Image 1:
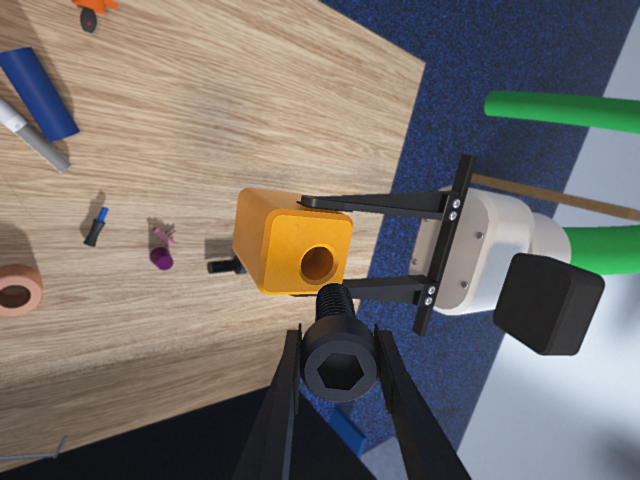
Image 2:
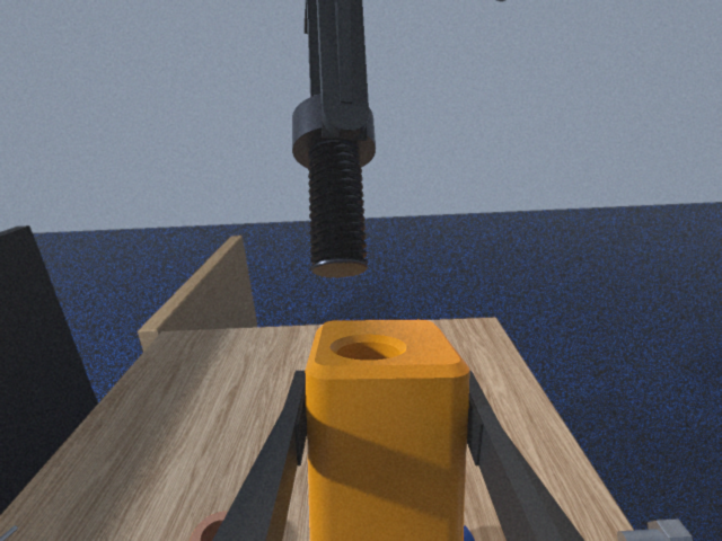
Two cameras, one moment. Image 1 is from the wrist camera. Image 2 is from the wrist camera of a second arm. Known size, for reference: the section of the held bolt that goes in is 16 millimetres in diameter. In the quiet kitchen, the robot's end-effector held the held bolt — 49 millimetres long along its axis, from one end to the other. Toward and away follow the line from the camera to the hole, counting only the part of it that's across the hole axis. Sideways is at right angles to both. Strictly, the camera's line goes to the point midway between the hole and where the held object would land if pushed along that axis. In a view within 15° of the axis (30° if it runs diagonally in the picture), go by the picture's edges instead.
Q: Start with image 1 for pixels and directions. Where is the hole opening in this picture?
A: (319, 264)
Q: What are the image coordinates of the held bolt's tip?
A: (333, 298)
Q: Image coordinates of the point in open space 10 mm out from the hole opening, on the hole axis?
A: (328, 272)
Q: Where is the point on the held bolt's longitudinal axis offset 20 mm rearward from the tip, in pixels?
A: (336, 322)
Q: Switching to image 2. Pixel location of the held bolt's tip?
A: (339, 270)
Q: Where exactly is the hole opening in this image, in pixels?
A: (368, 346)
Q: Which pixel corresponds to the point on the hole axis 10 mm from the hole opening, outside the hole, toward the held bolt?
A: (368, 310)
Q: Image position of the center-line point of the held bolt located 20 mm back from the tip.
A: (336, 203)
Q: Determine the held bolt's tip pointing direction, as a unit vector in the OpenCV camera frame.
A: [0.06, 0.96, -0.27]
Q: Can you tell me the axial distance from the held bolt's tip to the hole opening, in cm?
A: 2.1
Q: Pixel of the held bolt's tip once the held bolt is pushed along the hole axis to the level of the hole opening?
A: (340, 345)
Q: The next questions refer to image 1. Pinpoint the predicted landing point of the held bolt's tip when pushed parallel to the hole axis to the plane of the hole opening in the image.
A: (314, 279)
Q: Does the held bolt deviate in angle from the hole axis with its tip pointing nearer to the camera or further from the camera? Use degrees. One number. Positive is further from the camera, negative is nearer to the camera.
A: 18
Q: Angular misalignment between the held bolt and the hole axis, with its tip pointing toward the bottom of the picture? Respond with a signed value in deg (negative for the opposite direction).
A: -16
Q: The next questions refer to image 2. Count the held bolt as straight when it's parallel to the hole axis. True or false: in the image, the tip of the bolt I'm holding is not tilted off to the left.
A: True
